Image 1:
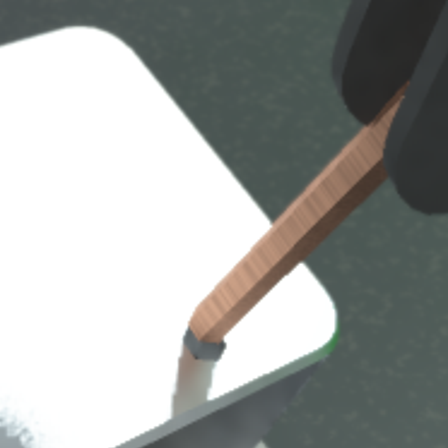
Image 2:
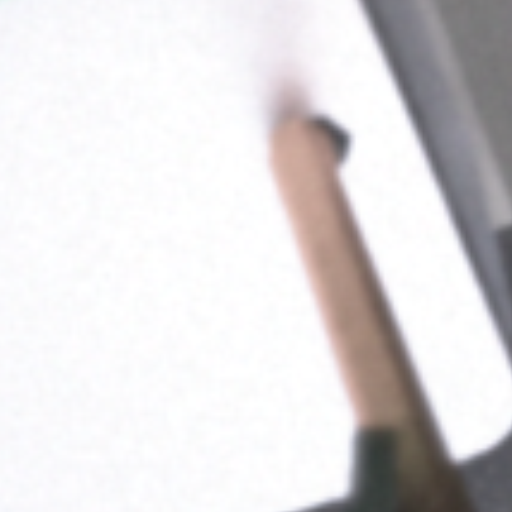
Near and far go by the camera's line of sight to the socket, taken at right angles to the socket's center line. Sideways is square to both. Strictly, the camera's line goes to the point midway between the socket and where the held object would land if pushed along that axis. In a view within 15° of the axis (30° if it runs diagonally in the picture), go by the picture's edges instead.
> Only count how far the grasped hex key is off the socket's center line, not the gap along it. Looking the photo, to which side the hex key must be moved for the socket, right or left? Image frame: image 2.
Right
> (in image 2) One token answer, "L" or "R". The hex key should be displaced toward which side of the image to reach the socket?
R
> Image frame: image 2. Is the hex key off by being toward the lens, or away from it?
Toward the lens, 0.7 mm.
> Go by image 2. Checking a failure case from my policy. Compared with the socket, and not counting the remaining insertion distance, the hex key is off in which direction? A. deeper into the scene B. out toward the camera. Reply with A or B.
B
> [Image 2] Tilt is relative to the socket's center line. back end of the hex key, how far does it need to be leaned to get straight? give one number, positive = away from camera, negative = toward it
+3°
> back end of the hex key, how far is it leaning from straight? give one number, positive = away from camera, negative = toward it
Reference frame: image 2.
-3°
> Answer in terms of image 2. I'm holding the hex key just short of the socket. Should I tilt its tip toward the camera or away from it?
Toward the camera.
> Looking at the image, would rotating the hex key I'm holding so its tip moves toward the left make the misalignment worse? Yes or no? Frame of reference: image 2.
Yes
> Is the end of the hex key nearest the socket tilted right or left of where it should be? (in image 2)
left
